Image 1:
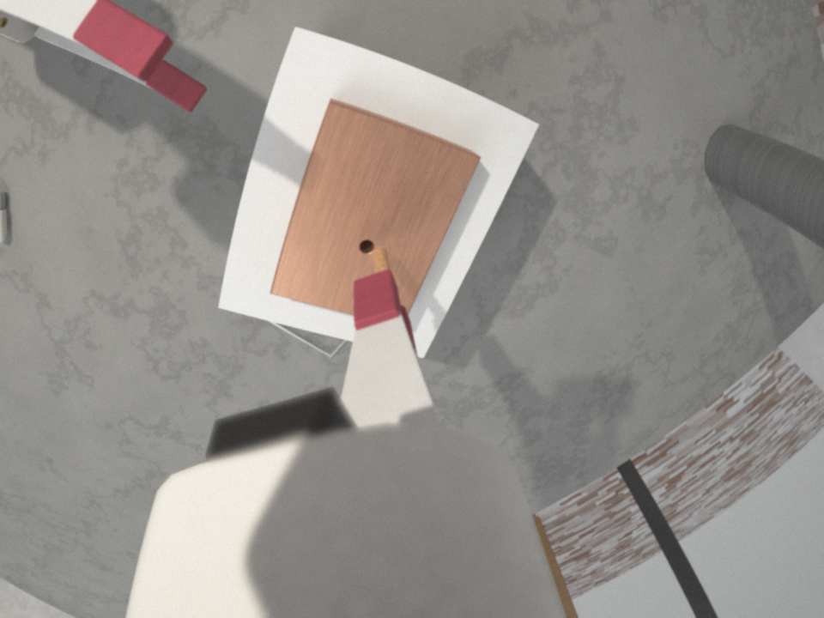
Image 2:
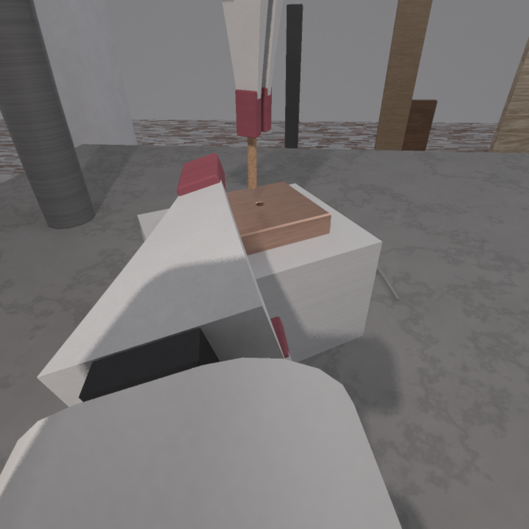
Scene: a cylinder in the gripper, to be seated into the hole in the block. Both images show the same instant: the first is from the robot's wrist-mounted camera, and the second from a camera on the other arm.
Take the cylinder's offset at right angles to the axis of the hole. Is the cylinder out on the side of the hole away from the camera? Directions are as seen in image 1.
No
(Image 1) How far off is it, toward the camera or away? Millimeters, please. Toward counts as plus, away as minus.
+1.5 mm
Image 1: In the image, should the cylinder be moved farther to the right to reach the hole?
No
